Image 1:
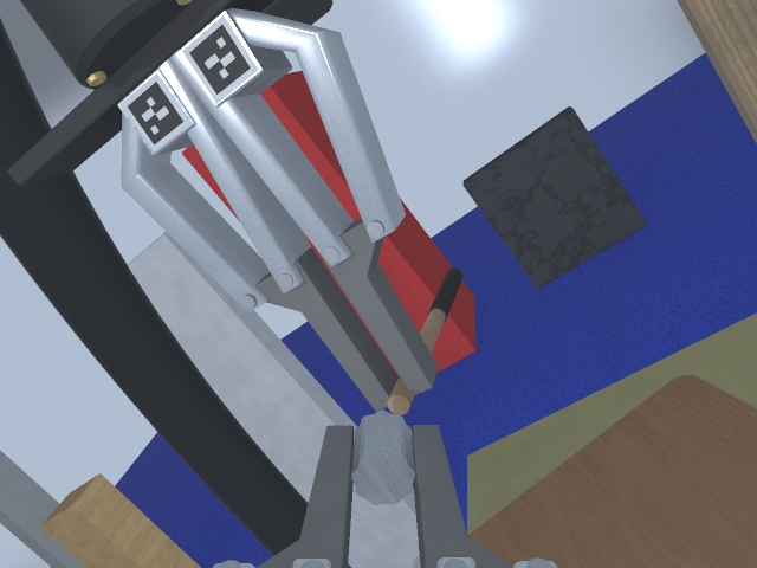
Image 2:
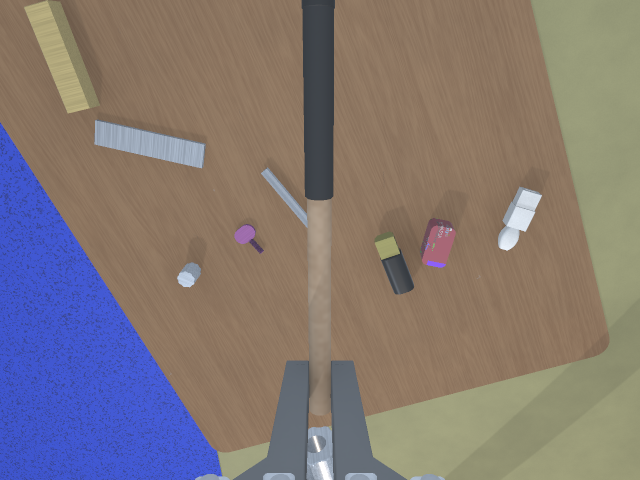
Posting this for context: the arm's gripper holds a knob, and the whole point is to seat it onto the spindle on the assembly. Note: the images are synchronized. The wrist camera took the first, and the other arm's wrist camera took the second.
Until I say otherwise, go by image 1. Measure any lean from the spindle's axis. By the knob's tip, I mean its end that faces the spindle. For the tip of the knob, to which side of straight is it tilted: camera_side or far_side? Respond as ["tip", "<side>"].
["tip", "far_side"]
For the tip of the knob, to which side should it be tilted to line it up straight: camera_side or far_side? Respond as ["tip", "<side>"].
["tip", "camera_side"]
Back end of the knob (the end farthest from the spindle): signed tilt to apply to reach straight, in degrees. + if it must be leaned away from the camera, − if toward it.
6°
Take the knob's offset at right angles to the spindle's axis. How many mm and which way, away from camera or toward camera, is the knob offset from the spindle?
1.5 mm away from the camera.
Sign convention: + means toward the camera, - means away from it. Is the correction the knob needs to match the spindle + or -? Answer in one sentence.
The correction is +.
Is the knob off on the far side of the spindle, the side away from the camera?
Yes
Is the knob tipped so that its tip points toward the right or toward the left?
Its tip points toward the left.
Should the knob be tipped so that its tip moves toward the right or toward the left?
Its tip should move toward the right.
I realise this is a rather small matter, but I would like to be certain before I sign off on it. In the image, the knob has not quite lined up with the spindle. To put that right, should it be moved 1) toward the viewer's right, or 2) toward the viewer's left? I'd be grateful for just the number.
1
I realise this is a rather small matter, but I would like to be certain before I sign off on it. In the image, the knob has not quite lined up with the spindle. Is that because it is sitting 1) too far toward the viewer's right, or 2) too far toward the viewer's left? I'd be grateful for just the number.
2
